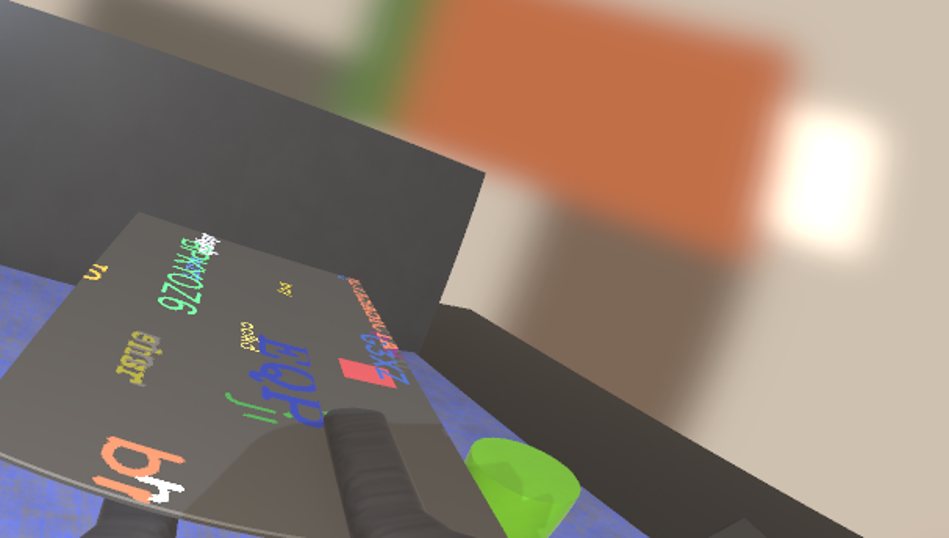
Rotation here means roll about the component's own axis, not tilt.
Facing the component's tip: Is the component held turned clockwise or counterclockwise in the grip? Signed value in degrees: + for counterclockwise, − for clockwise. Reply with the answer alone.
20
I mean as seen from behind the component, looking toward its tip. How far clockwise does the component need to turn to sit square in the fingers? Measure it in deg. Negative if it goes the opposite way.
-20
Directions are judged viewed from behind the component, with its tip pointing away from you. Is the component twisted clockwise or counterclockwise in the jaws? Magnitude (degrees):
20 degrees clockwise
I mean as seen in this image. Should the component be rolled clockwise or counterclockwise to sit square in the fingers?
Counterclockwise
